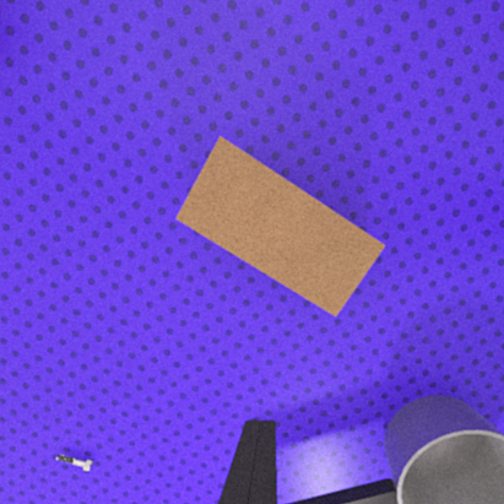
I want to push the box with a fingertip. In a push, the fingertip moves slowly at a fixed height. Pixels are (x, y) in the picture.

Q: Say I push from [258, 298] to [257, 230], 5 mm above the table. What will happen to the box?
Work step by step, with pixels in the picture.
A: In the picture, it goes mostly up.
The center of mass is at [282, 230].
The push's line passes left of the center of mass.
Pushing up, left of the center of mass, turns it clockwise.
Answer: It slides, and turns clockwise by about 20° (seen from above).
